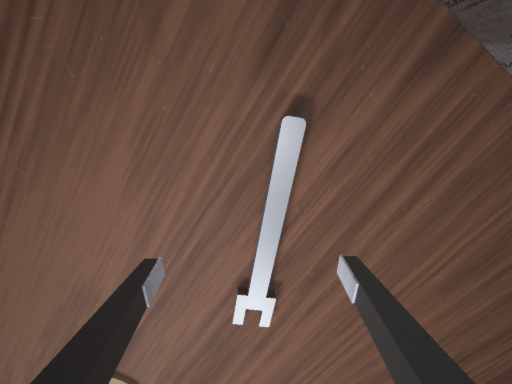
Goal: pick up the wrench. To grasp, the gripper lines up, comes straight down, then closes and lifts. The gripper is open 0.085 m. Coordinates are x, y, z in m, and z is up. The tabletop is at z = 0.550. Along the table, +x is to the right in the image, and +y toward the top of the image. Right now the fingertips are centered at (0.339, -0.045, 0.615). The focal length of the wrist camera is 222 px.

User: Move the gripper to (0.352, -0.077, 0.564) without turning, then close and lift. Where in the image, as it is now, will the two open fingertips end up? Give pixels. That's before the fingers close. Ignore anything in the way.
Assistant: (213, 253) and (325, 252)

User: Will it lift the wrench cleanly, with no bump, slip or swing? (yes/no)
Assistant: no
